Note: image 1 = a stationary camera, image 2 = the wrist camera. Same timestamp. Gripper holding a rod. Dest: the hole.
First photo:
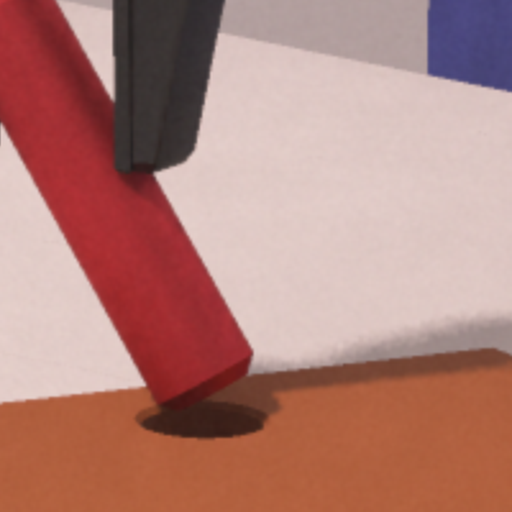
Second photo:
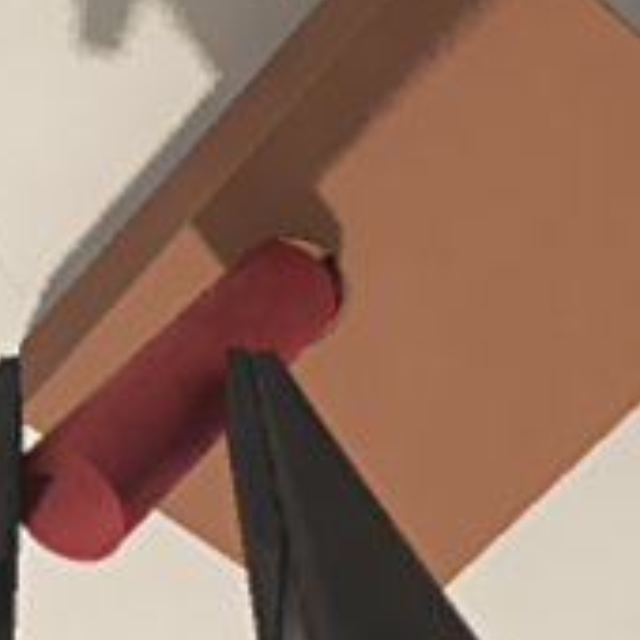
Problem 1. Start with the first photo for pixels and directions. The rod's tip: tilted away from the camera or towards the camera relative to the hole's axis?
Towards
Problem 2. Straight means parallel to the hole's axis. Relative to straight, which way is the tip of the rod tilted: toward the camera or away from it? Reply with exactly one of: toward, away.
toward
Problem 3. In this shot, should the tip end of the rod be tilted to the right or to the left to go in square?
It should be tilted to the left.
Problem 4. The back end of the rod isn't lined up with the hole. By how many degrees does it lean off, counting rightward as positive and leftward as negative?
-29.2°
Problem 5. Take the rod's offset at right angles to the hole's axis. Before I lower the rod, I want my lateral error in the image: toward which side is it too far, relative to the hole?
The right.
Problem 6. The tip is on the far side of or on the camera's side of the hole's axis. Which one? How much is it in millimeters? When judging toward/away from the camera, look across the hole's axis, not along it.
2.2 mm to the far side
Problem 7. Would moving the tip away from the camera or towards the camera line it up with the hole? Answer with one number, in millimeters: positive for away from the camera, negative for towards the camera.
-2.2
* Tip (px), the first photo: (213, 392)
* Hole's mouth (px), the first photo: (202, 419)
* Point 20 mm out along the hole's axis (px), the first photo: (202, 239)
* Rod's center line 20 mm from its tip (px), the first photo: (124, 233)
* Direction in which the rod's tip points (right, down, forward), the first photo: [0.48, 0.87, -0.13]
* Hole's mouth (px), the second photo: (287, 294)
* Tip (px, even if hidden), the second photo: (292, 284)
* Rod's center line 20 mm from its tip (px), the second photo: (210, 364)
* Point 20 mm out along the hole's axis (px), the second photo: (309, 381)
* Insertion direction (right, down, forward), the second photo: [-0.04, -0.44, 0.90]
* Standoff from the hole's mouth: 2.4 mm
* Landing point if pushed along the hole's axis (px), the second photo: (289, 274)
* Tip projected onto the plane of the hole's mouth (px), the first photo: (213, 413)
